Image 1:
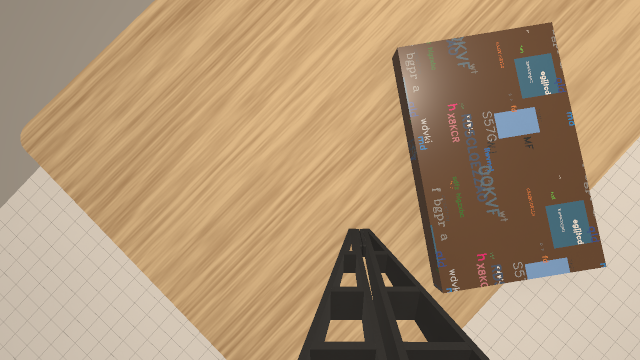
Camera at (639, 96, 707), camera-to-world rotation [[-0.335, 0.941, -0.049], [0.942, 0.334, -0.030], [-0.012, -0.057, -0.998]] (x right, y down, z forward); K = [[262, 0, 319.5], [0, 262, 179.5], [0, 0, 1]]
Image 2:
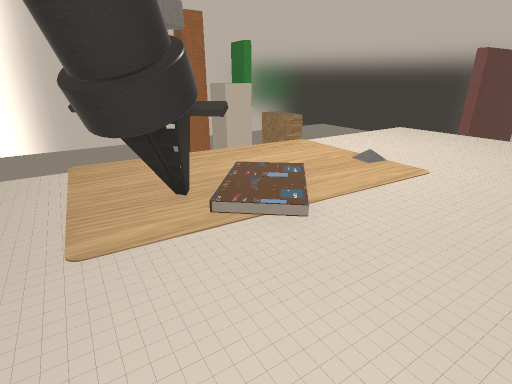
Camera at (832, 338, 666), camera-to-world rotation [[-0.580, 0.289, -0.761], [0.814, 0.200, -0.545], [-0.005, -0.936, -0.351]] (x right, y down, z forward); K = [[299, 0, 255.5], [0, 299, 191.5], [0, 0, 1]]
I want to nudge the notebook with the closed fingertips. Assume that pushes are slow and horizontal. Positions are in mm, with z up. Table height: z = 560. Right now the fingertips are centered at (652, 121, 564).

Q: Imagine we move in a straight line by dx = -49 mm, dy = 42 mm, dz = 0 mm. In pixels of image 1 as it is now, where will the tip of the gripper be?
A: (461, 173)

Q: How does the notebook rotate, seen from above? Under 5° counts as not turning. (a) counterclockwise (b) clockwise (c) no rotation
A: c
